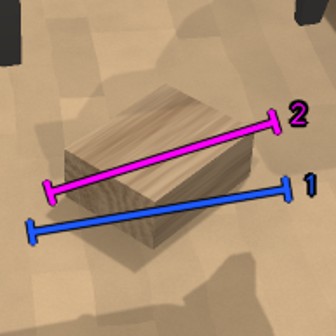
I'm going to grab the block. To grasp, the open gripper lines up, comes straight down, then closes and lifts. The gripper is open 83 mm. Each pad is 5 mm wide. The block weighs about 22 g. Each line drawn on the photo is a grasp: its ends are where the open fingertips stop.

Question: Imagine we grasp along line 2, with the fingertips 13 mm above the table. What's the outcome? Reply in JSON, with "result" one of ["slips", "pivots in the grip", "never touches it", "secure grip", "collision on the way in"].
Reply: {"result": "secure grip"}
